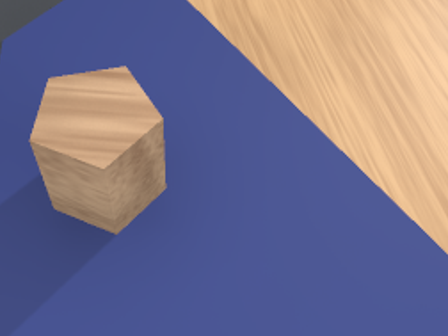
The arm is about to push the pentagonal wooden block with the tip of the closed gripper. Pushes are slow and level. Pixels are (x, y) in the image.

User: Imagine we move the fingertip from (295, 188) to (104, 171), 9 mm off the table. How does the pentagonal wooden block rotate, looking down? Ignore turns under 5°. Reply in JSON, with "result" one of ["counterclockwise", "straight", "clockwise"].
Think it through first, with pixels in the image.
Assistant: In the image, it goes mostly left.
The center of mass is at (101, 151). Projected to the push's height, it's at (105, 170).
The push's line passes through the center of mass.
Pushing left, through the center of mass, slides it with almost no turn.
Answer: {"result": "straight"}
